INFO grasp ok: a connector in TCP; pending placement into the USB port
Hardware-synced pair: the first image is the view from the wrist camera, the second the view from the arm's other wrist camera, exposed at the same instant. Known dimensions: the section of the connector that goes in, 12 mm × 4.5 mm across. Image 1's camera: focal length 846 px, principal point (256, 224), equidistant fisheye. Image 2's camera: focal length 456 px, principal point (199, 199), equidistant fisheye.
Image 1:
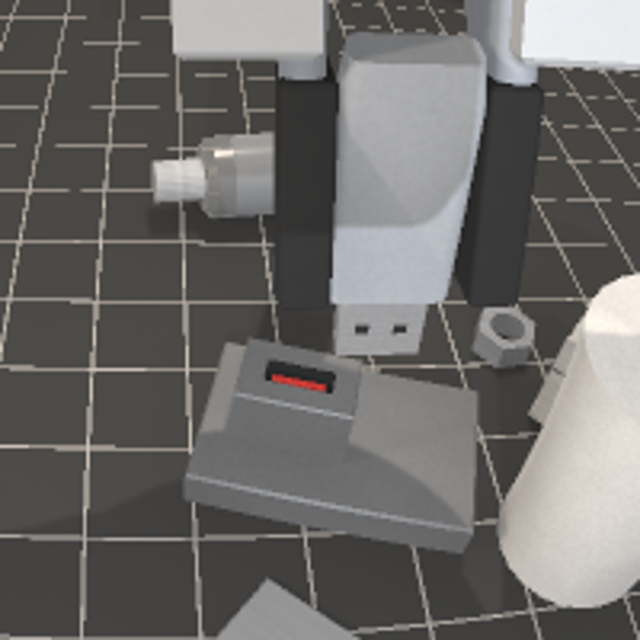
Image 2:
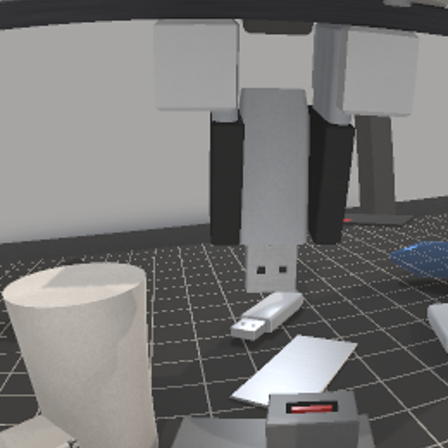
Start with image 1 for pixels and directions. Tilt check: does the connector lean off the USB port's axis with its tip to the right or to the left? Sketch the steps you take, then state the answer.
Tip at (375, 343)
30 mm back along its center line: (399, 181)
If it were straight, that would be at (420, 178)
The difference has a component of 20.5 px to the left
At about 8.24 px/mm, that's 20.5 / 8.24 = 2.5 mm
Its tail end leans asin(2.5 / 30) = 5° that way, so its tip points to the right
Answer: Right
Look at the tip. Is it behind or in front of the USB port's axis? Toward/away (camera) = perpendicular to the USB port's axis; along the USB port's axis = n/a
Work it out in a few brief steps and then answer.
Image 1: tip at (375, 343), USB port at (300, 376)
Image 2: tip at (269, 289), USB port at (312, 407)
Let g be the gap along the axis, d the offset away from image 1's camera, and s the offset to the right in image 1
s ≈ 10.4 mm
In image 1 it looks 6.7 mm out along the axis: 0.65 g + 0.76 d - 0.04 s = 6.7
In image 2 it looks 28.7 mm out along the axis: 0.83 g - 0.56 d + 0.01 s = 28.7
Solving: g = 25.9 mm, d = -12.7 mm
Answer: In front
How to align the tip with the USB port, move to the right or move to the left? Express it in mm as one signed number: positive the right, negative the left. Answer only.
-10.4
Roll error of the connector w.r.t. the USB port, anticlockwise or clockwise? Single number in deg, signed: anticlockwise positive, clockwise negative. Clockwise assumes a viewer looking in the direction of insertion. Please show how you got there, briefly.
Across its tip, its midline runs from (333, 344) to (415, 343)
Matched to the USB port, that would run from (334, 338) to (416, 349)
So it's rolled about 11° anticlockwise
Answer: +11
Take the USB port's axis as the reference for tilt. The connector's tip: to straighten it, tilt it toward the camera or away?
Toward, by 2°.
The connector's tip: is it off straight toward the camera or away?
Away, by 2°.
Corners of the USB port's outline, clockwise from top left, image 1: (268, 358), (336, 372), (333, 394), (263, 379)
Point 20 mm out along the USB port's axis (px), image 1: (316, 297)
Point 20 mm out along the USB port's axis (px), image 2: (312, 332)
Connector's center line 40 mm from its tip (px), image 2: (272, 124)
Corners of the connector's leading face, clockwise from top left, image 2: (244, 287), (291, 286), (295, 292), (246, 293)
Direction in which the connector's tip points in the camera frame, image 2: [0.00, 0.99, 0.10]
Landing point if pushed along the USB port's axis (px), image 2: (273, 380)
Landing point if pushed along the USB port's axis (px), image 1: (345, 446)
